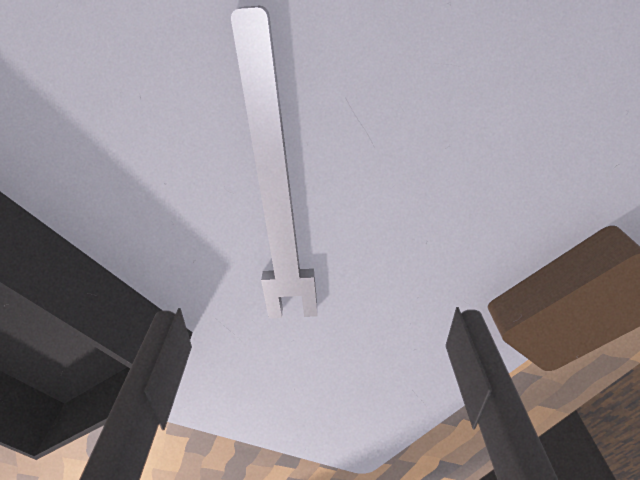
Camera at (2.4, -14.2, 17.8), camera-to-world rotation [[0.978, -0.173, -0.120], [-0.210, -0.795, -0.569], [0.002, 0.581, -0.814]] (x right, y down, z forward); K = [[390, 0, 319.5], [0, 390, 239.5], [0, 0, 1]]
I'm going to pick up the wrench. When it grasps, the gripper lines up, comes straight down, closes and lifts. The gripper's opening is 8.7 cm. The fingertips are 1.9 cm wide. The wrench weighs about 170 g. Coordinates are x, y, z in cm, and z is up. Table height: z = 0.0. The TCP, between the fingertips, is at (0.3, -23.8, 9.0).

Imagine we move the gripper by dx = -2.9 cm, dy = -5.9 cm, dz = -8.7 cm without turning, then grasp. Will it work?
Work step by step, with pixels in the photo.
Open fingertips: (220, 289) and (363, 289)
Their height above the table: 0.3 cm
Way in: clear.
The fingers overlap it by 0.5 cm from their tips.
Width at the pads: 3.1 cm
Once gripped, the pads press on it head-on.
Weight: about 170 g
Center of mass: (278, 210), 5.6 cm horizontally from the middle of where it's gripped
The pads can hold that.
Answer: Yes

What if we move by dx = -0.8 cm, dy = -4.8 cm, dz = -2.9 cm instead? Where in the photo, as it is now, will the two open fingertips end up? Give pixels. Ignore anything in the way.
(230, 352) and (418, 351)

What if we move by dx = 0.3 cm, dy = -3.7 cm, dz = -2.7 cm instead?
(244, 336) and (441, 336)
